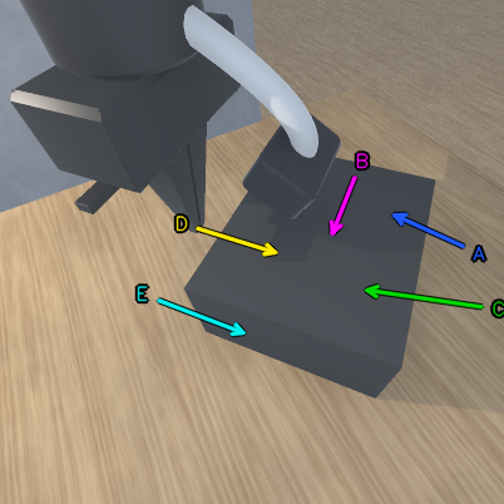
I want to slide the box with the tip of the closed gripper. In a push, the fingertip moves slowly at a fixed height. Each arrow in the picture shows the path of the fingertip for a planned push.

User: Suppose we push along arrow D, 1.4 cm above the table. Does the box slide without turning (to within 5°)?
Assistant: Yes

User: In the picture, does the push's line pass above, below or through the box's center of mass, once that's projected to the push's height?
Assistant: Through it

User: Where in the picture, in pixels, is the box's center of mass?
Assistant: (321, 255)

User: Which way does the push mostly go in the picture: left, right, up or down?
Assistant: right
